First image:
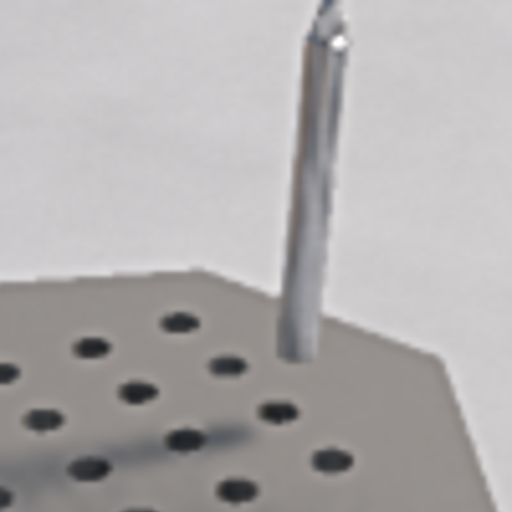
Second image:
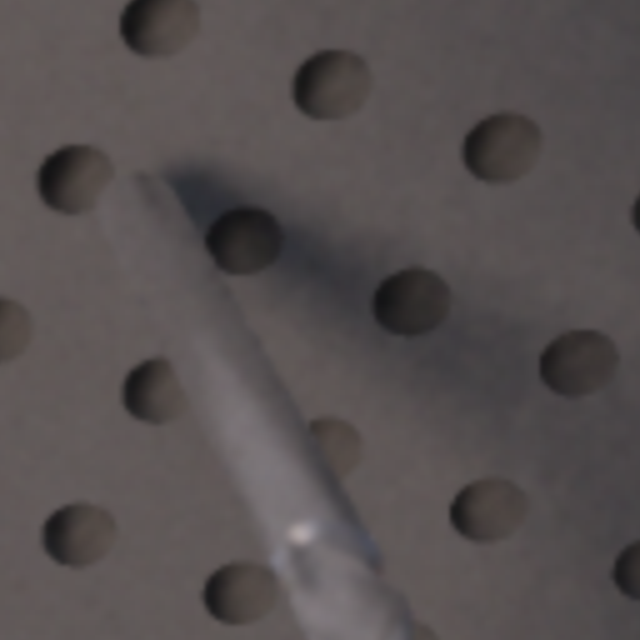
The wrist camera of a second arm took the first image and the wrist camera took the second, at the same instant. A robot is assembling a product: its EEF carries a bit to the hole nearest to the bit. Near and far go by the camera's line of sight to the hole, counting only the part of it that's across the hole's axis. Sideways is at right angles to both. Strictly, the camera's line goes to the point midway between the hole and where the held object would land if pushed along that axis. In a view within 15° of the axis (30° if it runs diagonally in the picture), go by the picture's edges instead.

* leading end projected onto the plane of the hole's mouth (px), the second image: [82, 141]

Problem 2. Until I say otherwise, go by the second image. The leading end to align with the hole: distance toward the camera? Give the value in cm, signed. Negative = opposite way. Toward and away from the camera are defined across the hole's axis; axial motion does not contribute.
-0.16

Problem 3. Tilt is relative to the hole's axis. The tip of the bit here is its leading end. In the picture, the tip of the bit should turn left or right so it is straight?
left

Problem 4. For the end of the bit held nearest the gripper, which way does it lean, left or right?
left
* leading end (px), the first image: [295, 355]
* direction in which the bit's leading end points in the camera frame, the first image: [-0.07, 0.83, 0.56]
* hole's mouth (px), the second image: [75, 179]
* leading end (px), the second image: [135, 204]
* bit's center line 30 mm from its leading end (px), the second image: [345, 595]
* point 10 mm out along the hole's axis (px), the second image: [155, 277]
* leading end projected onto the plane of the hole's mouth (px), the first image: [295, 420]
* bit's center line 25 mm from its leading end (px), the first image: [323, 76]
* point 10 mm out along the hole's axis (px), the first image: [277, 314]
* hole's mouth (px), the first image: [277, 412]
